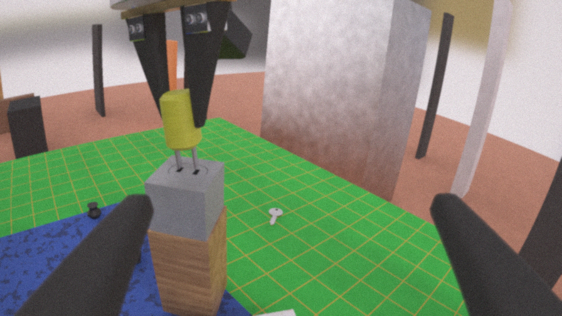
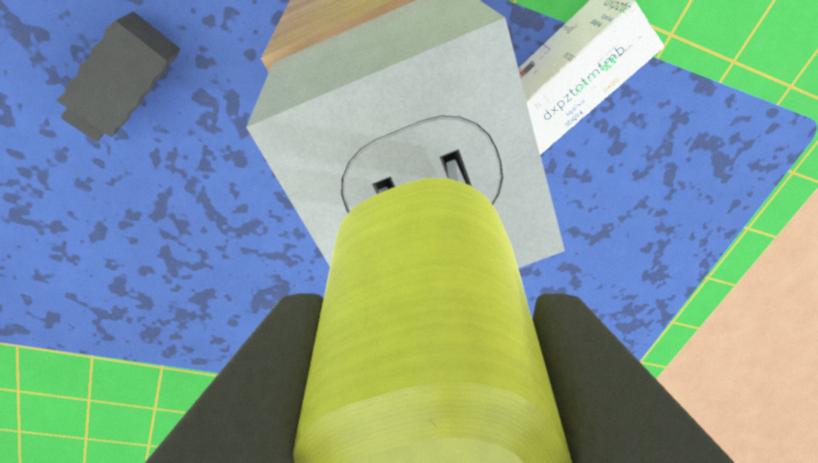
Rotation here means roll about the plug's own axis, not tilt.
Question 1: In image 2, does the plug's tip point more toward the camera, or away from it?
away

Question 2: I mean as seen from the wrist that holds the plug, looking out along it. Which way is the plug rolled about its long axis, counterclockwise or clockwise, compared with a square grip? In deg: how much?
24.4 degrees counterclockwise

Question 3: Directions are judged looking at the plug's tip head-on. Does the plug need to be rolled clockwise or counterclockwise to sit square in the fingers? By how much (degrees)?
24.4 degrees counterclockwise

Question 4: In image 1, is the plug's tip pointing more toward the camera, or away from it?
away

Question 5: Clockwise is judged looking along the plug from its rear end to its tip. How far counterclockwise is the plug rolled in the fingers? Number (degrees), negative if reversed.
+24.4

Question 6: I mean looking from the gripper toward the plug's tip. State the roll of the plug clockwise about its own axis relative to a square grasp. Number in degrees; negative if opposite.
-24.4
